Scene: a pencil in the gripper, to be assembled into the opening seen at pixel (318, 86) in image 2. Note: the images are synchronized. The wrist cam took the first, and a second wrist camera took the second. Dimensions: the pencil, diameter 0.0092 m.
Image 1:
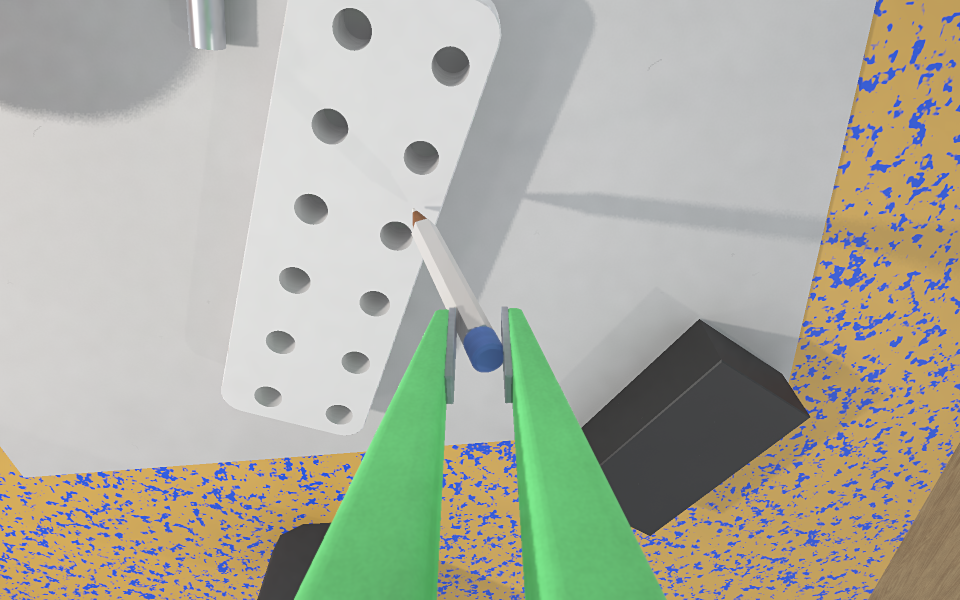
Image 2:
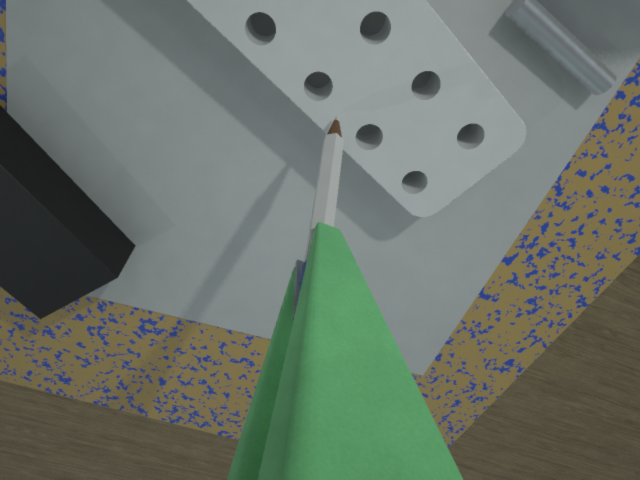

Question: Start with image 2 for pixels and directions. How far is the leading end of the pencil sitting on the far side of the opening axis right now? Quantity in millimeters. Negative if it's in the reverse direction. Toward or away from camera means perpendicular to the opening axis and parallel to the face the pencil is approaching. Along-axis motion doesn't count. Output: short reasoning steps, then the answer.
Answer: Image 2: leading end at [337, 116], opening at [318, 86]
Image 1: leading end at [413, 209], opening at [396, 236]
Let g be the gap along the axis, d the offset away from image 2's camera, and s the offset to the right in image 2
s ≈ 7.4 mm
In image 2 it looks 13.1 mm out along the axis: 0.27 g + 0.96 d - 0.06 s = 13.1
In image 1 it looks -11.5 mm out along the axis: 0.47 g - 0.64 d - 0.61 s = -11.5
Solving: g = 3.1 mm, d = 13.2 mm
=> 13.2
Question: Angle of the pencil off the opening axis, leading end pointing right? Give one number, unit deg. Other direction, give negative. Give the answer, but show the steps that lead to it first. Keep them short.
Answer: Leading end at [337, 116]
50 mm back along its center line: [326, 190]
If it were straight, that would be at [342, 161]
The difference has a component of 18.1 px left
At about 2.67 px/mm, that's 18.1 / 2.67 = 6.8 mm
Its back end leans asin(6.8 / 50) = 8° that way, so its leading end points right
=> 8
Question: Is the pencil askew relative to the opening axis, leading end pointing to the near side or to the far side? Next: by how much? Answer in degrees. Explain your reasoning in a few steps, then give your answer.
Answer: If it were straight, the pencil would be seen about 19° from end-on
It's seen about 34° from end-on
Its back end leans 34 - 19 = 15° to the far side, so its leading end points to the near side
=> 15 degrees to the near side
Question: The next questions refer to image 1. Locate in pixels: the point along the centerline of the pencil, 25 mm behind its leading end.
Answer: [427, 237]
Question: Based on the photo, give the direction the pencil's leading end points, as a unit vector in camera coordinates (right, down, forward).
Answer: [-0.29, -0.52, 0.81]
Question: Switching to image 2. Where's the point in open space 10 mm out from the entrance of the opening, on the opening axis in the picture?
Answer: [318, 93]
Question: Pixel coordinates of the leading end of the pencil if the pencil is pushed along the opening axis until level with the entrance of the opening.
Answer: [336, 113]
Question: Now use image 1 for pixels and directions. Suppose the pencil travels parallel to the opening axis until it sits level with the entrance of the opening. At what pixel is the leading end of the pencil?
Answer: [414, 205]
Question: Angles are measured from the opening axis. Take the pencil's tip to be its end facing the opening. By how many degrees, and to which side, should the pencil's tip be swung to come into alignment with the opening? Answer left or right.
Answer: 16 degrees, right
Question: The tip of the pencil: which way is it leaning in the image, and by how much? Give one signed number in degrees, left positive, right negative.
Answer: 16°
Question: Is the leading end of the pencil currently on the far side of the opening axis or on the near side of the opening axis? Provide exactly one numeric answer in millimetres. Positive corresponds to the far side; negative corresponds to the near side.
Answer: -14.6
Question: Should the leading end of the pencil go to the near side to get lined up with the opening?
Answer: no
